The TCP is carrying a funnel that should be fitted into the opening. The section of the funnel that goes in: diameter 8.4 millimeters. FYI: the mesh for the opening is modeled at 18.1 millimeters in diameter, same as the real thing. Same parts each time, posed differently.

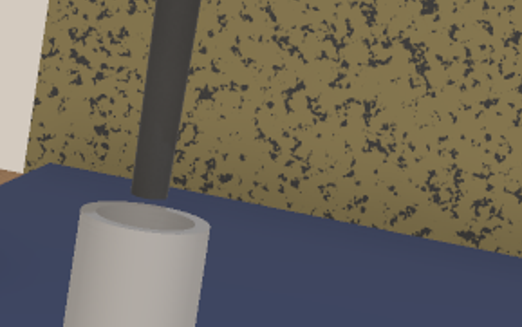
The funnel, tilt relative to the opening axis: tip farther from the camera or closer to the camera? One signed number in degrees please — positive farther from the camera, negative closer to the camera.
0
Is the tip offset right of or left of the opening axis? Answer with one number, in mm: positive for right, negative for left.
0
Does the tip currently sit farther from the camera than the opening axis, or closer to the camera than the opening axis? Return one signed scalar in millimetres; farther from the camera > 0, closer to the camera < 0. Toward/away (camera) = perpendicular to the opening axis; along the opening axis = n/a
0

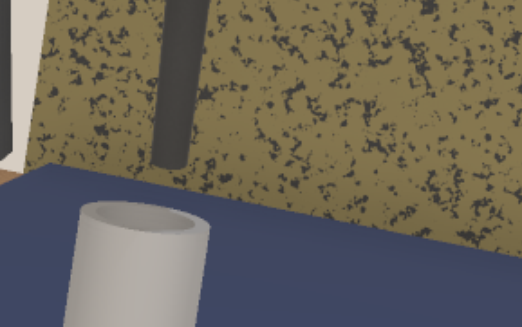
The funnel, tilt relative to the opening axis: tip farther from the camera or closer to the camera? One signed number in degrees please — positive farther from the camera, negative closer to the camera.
+11
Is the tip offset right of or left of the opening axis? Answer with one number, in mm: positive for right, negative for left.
+3
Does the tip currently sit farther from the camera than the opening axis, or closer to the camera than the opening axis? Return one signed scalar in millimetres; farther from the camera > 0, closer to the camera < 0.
-4

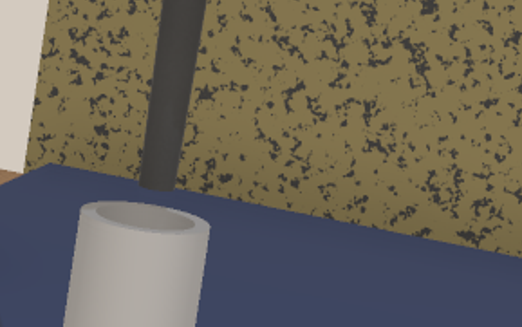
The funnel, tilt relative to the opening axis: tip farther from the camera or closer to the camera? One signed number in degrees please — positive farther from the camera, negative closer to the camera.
0
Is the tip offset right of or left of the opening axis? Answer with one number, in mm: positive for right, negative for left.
+1
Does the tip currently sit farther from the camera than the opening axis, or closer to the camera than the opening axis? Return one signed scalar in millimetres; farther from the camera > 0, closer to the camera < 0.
+3

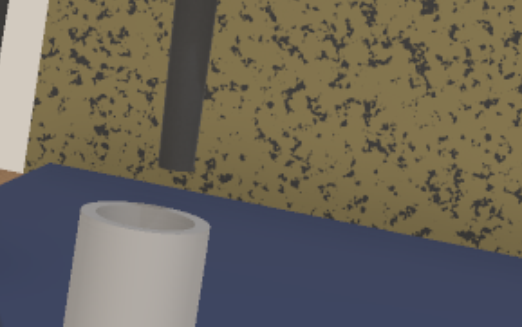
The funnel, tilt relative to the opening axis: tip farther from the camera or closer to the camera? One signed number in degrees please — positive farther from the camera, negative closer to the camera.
-1
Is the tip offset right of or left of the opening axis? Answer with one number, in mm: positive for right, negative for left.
+4
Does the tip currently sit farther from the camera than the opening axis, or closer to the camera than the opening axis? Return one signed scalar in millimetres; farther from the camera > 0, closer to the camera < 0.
+10

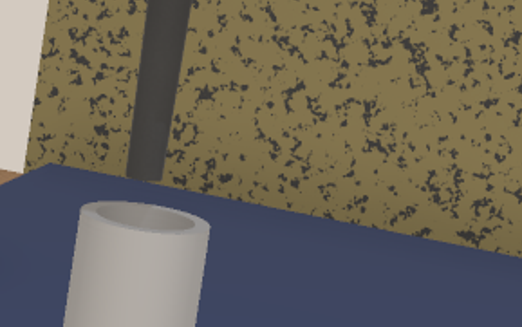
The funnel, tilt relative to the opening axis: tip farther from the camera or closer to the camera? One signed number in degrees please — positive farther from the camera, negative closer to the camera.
0
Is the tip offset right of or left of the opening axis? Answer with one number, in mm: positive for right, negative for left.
-1
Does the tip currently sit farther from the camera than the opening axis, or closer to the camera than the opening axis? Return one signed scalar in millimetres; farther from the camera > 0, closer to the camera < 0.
-2

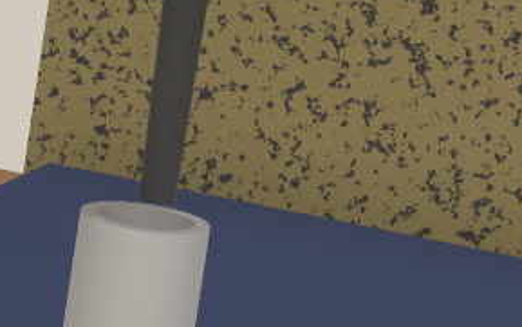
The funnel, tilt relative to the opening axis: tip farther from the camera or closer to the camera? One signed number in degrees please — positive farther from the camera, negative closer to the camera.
+2
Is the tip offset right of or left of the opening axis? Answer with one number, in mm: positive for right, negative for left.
+2
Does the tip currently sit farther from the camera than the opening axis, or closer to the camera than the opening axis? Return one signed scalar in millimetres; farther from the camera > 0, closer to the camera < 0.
+1
